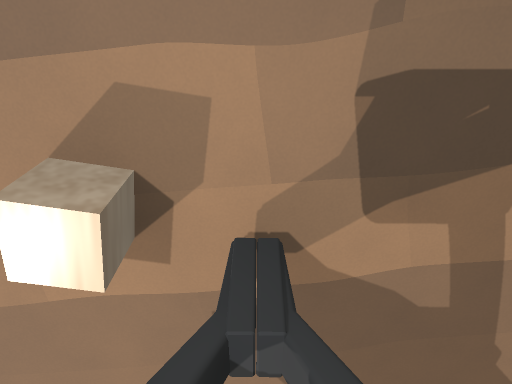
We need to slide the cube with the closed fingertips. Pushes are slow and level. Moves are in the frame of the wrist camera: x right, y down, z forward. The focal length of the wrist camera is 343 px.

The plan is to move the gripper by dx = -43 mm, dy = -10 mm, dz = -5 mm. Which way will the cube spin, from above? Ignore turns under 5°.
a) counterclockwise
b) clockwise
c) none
b
